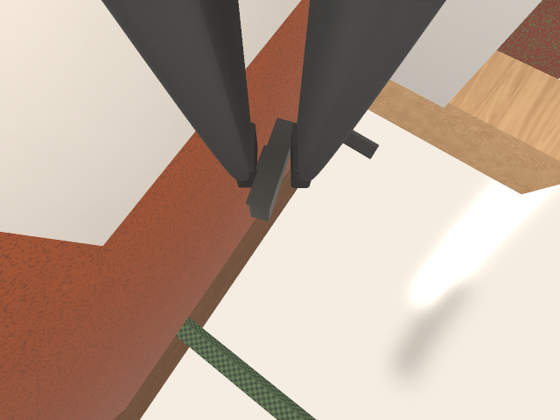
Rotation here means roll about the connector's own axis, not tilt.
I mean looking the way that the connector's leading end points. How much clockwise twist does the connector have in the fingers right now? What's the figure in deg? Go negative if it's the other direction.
16

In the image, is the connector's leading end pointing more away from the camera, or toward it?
Away

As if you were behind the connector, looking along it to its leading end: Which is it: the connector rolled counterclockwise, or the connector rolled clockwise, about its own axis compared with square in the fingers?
Clockwise

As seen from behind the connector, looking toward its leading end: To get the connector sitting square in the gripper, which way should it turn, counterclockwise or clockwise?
Counterclockwise

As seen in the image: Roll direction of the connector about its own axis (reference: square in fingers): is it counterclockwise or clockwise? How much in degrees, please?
Clockwise, 16°
